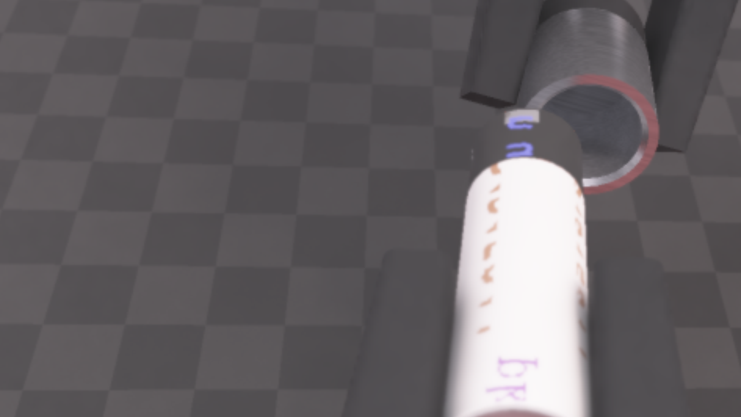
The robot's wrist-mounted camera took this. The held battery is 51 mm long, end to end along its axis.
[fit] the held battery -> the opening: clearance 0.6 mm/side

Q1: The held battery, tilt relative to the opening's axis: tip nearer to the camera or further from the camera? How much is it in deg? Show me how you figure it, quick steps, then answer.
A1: Tip at [527, 153]
30 mm back along its center line: [521, 309]
If it were straight, that would be at [521, 309]
The difference has a component of 0.0 px nearer to the camera
At about 6.82 px/mm, that's 0.0 / 6.82 = 0.0 mm
Its rear end leans asin(0.0 / 30) = 0° that way
Final answer: 0 degrees
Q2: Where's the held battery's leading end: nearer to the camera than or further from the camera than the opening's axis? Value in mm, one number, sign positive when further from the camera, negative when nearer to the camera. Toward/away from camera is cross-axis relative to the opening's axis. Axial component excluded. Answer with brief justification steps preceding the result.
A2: Tip at [527, 153], opening at [587, 136]
Gap along the axis ≈ 10.6 mm
Pushed straight in, it lands at [528, 110]
Its miss has a component of 27.1 px nearer to the camera
Scale that way ≈ 6.07 px/mm
Offset = 27.1 / 6.07 = 4.5 mm
Final answer: -4.5
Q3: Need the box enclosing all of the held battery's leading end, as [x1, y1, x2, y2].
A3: [473, 106, 581, 196]
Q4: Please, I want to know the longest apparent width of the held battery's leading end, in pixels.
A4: 109
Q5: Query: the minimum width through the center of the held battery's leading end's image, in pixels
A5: 90
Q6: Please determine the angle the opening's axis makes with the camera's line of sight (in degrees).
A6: 33
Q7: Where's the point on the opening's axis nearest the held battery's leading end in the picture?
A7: [589, 180]
